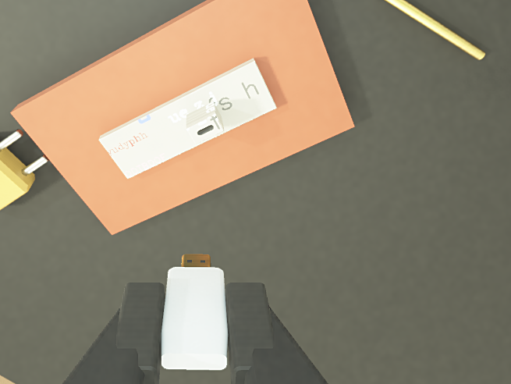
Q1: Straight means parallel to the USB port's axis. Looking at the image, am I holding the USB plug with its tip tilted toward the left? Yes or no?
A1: No

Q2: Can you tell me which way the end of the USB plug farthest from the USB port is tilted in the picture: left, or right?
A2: Left

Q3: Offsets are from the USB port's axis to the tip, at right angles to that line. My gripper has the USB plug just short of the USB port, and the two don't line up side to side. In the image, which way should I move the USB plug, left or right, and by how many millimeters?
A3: Right, 6.9 mm

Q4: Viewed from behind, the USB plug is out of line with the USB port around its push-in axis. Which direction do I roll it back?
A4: Counterclockwise

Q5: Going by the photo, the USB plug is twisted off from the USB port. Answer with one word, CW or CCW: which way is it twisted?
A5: CW

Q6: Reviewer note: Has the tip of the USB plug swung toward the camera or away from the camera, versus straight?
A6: The tip has swung 5° away from the camera.

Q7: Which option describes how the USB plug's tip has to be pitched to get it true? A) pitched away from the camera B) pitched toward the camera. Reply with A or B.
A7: B

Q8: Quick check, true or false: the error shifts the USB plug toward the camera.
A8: False

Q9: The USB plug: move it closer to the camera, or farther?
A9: Closer
